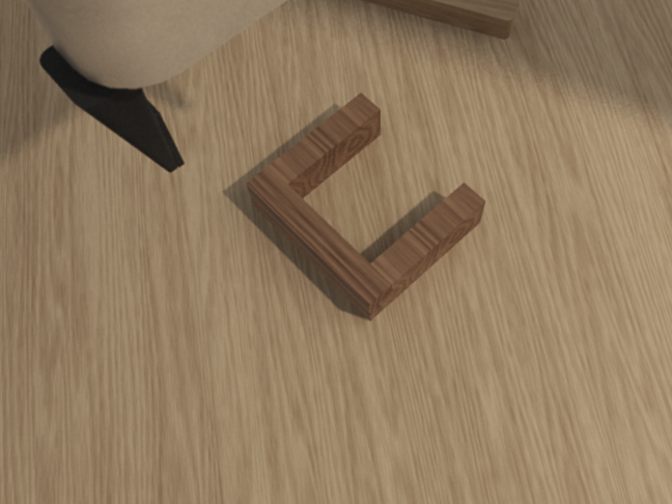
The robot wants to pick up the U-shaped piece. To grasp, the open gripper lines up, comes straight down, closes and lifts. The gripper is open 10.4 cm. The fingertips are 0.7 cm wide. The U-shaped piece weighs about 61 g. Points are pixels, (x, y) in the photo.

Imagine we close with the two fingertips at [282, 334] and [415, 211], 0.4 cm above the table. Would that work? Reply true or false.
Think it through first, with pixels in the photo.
Way in: clear.
The fingers overlap it by 2.1 cm from their tips.
Width at the pads: 1.6 cm
Once gripped, the pads press on it head-on.
Weight: about 61 g
Center of mass: [352, 214], 3.3 cm horizontally from the middle of where it's gripped
The pads can hold that.
Answer: true
